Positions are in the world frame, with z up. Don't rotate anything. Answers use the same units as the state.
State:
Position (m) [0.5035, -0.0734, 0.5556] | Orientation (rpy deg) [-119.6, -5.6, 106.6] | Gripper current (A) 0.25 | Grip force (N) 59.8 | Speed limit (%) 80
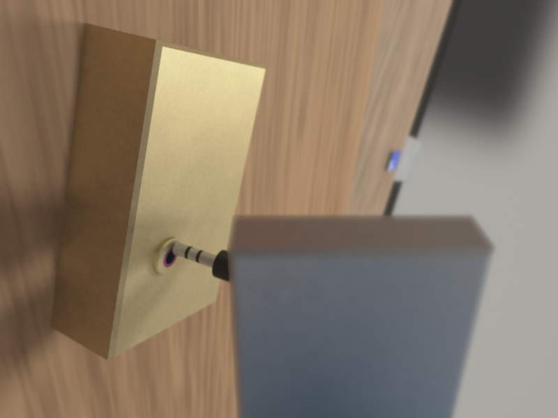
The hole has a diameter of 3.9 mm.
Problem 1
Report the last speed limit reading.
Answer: 80%
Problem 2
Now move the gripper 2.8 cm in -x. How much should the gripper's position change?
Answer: [-0.0280, 0.0000, 0.0000]
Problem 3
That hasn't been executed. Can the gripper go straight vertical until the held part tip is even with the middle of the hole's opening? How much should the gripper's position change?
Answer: [0.0000, 0.0000, -0.0002]
